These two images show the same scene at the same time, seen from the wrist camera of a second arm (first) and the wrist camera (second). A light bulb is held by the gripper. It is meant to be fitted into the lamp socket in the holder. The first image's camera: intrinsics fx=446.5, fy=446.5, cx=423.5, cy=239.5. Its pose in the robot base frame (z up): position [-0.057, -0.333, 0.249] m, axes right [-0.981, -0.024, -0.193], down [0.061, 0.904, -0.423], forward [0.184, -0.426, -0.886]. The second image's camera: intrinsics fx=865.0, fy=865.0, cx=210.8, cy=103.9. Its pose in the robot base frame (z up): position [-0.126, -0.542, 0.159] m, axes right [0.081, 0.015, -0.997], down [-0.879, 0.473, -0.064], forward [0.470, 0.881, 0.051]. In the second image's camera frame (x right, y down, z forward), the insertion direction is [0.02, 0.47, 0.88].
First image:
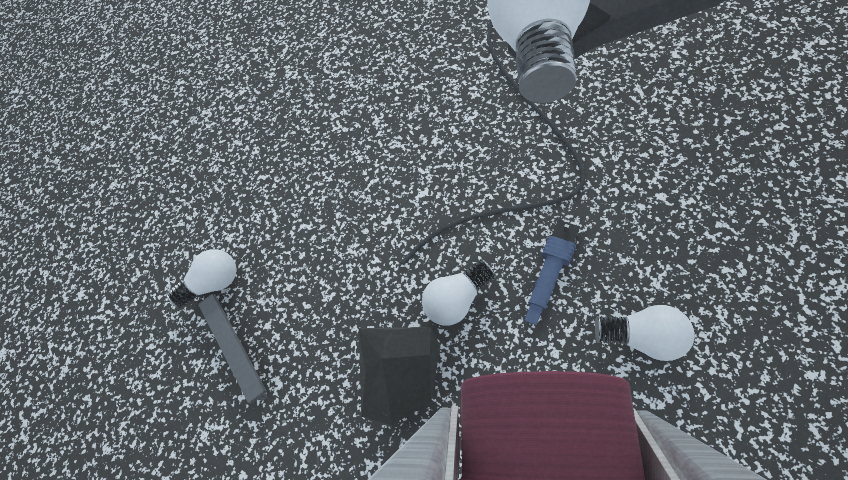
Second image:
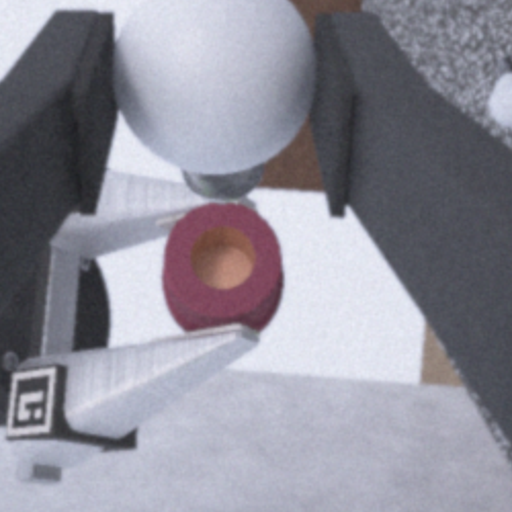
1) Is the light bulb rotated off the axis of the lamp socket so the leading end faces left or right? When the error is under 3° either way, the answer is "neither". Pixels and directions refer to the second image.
neither

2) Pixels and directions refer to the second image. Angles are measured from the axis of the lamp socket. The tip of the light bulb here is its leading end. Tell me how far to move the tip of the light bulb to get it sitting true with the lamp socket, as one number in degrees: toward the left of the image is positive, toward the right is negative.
2°

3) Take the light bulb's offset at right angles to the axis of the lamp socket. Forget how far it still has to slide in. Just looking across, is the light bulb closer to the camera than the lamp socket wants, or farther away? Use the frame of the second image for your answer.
closer

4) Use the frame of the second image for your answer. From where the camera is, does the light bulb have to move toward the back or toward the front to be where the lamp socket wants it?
back
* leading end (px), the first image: [547, 85]
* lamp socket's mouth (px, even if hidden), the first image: [541, 383]
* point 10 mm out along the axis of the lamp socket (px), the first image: [536, 327]
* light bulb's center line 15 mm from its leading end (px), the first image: [542, 39]
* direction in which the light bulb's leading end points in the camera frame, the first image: [-0.03, 0.92, -0.40]
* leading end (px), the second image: [222, 165]
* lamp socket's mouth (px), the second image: [222, 256]
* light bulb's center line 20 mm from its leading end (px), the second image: [217, 108]
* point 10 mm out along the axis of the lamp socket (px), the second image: [222, 242]
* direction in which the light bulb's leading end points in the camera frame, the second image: [0.05, 0.47, 0.88]
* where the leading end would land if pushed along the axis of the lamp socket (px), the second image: [224, 287]
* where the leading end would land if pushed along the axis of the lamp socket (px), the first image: [584, 384]
